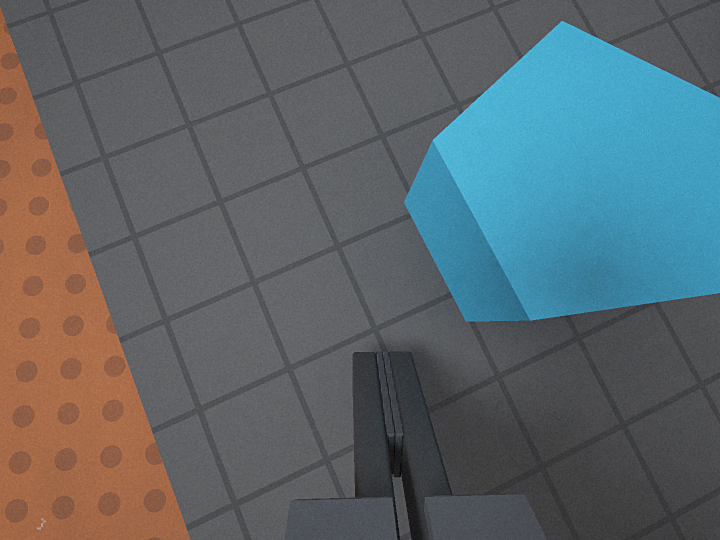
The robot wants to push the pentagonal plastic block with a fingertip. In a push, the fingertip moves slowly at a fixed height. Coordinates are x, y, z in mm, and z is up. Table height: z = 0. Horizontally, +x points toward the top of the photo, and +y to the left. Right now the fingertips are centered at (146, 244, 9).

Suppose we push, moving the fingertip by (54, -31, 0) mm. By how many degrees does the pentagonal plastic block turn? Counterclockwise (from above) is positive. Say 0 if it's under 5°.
-22
